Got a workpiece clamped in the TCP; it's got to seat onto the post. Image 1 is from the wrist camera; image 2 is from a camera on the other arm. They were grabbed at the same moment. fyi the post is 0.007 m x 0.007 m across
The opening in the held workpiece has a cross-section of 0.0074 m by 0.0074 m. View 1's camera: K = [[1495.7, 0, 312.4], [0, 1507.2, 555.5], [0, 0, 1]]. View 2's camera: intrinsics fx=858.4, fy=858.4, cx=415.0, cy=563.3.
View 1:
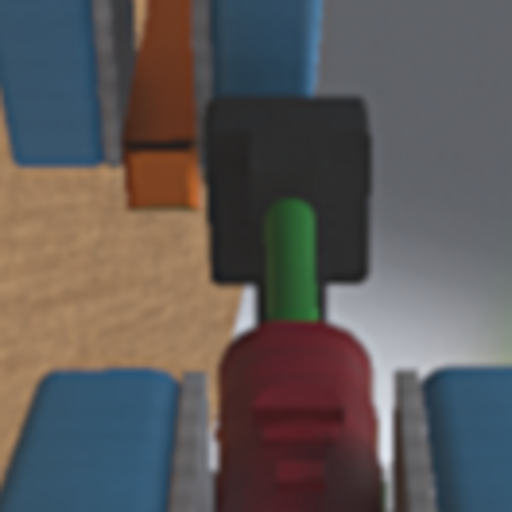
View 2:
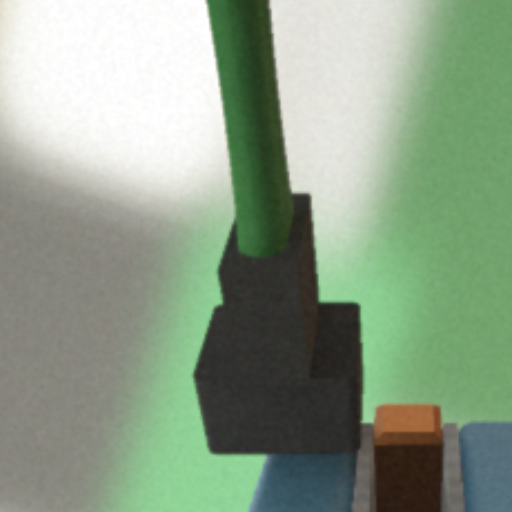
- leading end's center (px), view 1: [287, 172]
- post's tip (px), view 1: [160, 179]
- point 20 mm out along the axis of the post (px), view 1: [146, 284]
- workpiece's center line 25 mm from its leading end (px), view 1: [291, 302]
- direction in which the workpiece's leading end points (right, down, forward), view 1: [-0.03, -0.61, 0.79]
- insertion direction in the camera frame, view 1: [-0.02, -0.62, 0.78]
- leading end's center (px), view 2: [290, 413]
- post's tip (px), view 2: [408, 417]
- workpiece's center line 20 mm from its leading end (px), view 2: [265, 211]
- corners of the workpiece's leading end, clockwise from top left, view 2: [228, 376], [364, 374], [361, 454], [206, 457]
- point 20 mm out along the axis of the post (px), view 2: [407, 221]
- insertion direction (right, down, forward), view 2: [0.00, 0.74, 0.67]
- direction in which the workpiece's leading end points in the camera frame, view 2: [0.01, 0.73, 0.69]
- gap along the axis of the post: 1.4 mm
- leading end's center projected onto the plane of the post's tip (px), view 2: [291, 425]
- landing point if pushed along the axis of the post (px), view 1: [287, 165]
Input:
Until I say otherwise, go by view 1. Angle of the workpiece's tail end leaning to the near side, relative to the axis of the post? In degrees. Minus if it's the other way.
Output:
1.2
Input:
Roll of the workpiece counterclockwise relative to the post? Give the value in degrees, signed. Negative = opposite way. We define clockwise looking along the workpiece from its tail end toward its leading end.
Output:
0.0
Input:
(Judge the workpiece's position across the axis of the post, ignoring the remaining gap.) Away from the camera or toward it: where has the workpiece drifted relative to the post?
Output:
Toward it
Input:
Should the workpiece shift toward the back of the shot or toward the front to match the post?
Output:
Toward the back
